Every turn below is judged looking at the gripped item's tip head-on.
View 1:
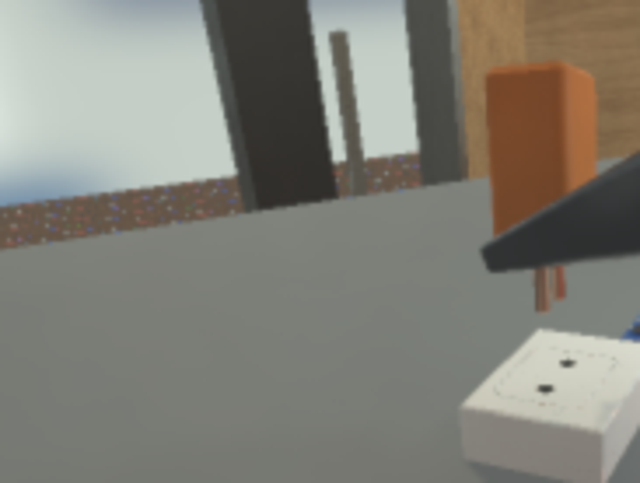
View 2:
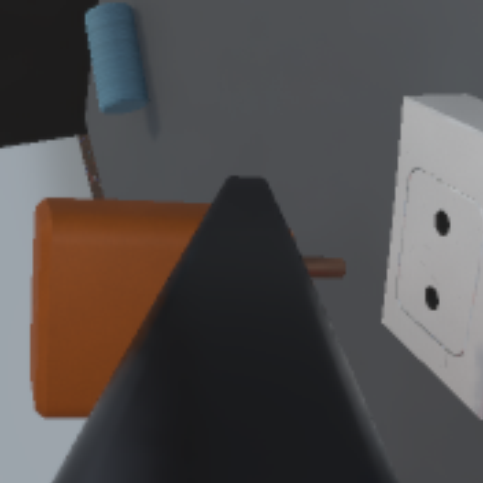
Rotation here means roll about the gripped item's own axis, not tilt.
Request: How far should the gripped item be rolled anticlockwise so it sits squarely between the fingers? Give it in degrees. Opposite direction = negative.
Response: 15
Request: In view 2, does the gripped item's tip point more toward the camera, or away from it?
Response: away
